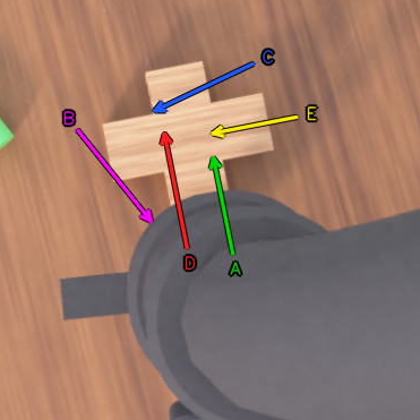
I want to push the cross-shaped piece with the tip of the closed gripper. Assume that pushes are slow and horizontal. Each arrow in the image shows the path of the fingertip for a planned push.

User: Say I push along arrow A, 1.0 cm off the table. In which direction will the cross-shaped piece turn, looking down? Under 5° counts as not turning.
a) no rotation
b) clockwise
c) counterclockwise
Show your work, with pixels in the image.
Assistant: The push goes from (232, 253) to (213, 158).
In the image, it goes mostly up.
The center of mass is at (187, 137).
The push's line passes right of the center of mass.
Pushing up, right of the center of mass, turns it counterclockwise.
Answer: c
